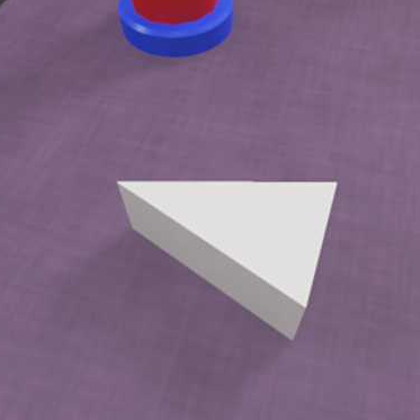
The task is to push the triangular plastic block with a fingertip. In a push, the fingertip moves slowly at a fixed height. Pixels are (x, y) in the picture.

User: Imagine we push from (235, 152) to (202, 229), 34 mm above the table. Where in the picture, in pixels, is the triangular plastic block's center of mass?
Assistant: (248, 242)

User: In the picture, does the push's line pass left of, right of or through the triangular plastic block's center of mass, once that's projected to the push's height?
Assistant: Left of it

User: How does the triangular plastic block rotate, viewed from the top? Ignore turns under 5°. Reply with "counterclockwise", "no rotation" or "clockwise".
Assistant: counterclockwise
